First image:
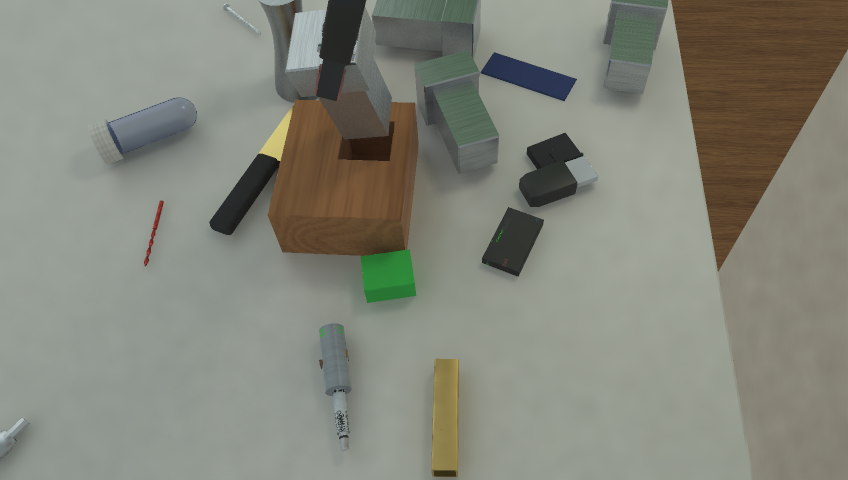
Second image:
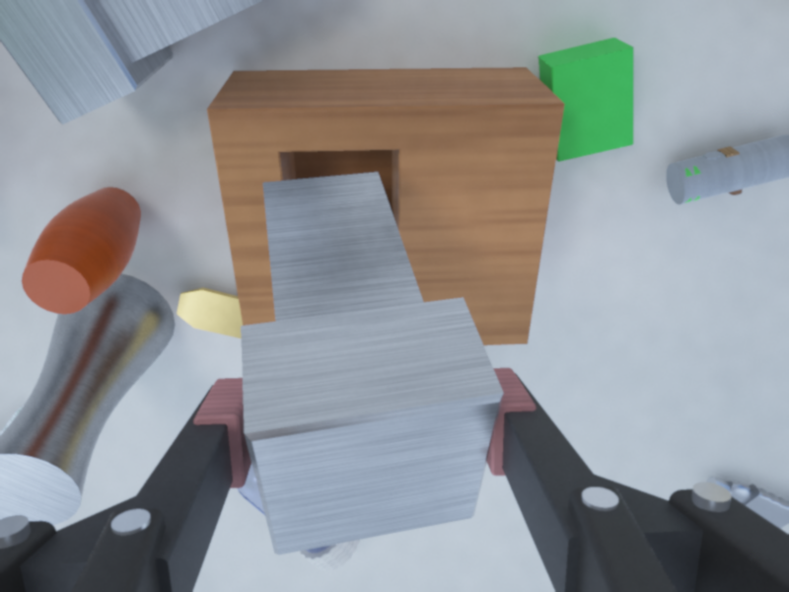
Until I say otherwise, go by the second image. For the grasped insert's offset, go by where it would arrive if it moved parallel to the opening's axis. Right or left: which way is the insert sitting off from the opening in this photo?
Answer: left
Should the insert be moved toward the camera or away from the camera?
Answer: away from the camera
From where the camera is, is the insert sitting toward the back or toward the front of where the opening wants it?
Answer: front
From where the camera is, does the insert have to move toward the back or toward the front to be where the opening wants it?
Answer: back
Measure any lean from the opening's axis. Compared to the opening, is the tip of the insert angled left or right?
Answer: Left.
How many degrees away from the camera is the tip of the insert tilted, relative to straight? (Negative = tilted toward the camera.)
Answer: -9°
